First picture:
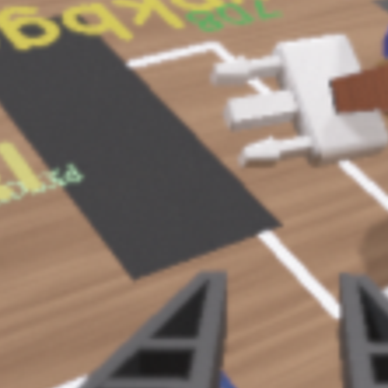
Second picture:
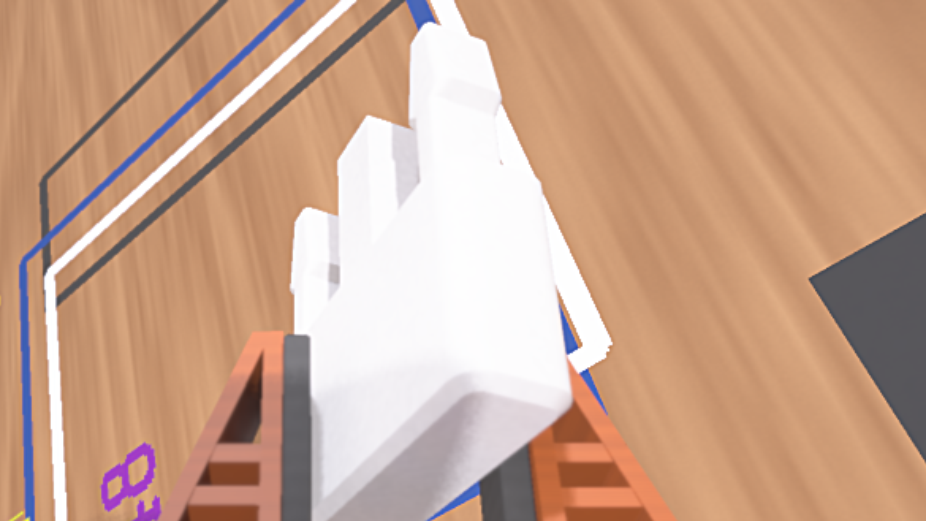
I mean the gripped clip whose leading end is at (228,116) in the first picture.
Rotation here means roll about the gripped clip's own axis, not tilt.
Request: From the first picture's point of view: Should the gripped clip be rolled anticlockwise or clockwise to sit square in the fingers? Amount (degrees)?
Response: clockwise, 25°
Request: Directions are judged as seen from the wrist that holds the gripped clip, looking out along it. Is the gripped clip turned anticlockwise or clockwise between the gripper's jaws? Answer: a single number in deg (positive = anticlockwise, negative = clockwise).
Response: -25
